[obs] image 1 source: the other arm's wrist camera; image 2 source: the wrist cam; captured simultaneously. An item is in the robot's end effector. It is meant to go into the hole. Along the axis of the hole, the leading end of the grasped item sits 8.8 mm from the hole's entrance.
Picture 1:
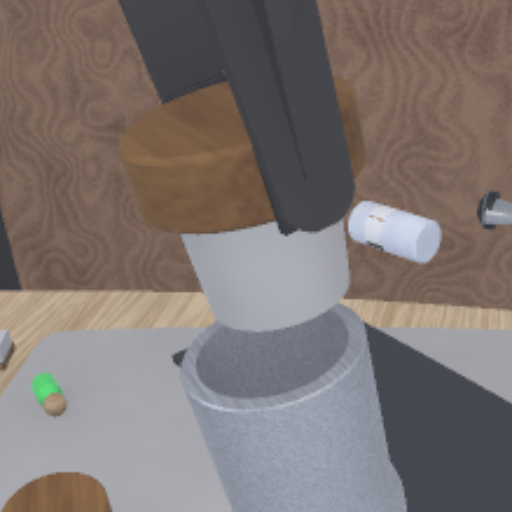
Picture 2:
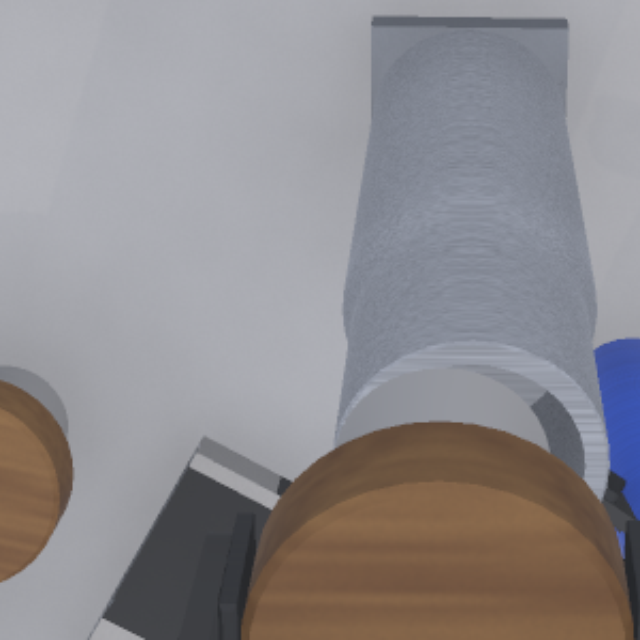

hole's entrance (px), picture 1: (271, 347)
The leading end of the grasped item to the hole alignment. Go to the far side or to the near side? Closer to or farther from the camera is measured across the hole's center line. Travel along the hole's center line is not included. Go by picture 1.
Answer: near side
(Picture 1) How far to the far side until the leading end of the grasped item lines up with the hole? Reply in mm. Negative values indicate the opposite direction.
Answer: -5.3
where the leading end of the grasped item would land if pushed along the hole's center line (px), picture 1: (289, 326)
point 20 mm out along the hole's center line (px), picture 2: (471, 557)
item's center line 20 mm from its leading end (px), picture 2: (440, 559)
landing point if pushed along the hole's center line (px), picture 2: (443, 427)
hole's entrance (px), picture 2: (471, 466)
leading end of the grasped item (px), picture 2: (442, 464)
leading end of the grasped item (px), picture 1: (279, 289)
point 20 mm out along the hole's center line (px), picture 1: (246, 258)
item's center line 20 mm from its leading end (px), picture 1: (255, 196)
